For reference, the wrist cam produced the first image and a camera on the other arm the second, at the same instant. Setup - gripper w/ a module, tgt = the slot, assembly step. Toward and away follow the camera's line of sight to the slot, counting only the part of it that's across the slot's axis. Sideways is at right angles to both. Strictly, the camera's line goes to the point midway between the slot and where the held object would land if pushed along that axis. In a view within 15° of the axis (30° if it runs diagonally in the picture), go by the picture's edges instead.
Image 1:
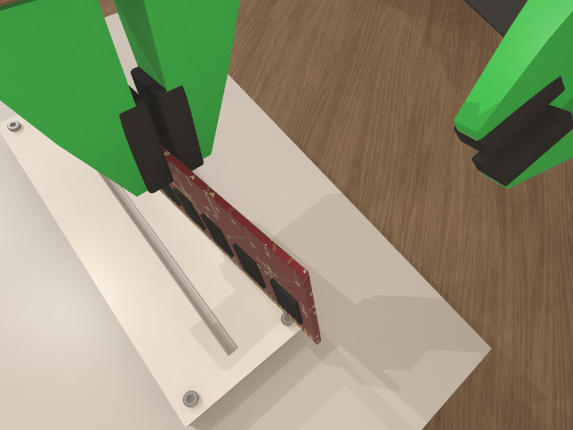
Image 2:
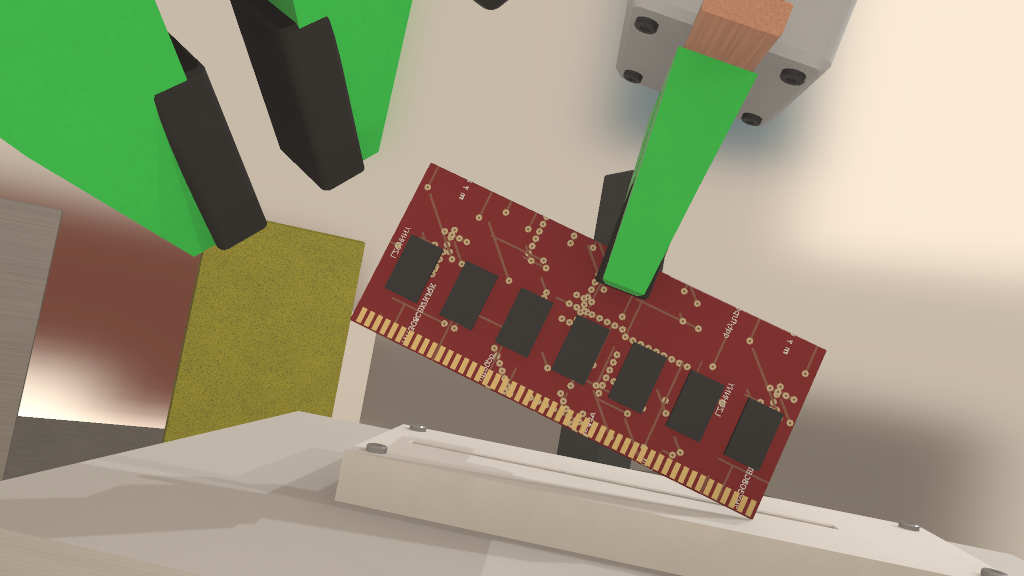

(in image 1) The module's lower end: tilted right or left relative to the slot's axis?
Right

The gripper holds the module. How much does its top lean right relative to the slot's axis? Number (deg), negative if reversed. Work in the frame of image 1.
-8

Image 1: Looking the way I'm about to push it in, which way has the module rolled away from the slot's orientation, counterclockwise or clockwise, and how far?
Counterclockwise, 4°.

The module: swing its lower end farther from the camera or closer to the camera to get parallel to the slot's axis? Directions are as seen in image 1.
Farther

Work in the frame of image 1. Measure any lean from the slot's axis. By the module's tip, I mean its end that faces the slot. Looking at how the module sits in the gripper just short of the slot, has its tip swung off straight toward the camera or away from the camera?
Its tip has swung 14° toward the camera.

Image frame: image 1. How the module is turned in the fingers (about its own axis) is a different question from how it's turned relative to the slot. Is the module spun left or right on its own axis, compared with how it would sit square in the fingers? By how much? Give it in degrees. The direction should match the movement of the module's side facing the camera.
Right, 1°

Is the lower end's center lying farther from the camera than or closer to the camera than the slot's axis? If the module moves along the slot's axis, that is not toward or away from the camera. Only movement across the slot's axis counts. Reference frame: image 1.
Closer

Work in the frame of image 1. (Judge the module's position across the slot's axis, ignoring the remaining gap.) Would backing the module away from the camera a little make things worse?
No

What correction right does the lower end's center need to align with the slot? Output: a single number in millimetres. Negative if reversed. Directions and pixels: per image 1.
-18.4
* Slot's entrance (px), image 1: [151, 237]
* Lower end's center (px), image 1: [211, 237]
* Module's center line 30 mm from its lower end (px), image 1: [177, 178]
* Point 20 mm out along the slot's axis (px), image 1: [137, 213]
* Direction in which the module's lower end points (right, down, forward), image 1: [0.13, 0.58, 0.81]
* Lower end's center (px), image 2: [546, 417]
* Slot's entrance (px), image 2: [615, 482]
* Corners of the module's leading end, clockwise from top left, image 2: [359, 324], [361, 325], [739, 513], [741, 514]
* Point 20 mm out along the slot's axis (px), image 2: [629, 399]
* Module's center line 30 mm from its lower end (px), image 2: [603, 297]
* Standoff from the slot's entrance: 13.7 mm
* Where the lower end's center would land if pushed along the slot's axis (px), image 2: [535, 478]
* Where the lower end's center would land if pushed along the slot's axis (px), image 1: [214, 251]

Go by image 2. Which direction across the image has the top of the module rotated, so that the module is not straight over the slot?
Right
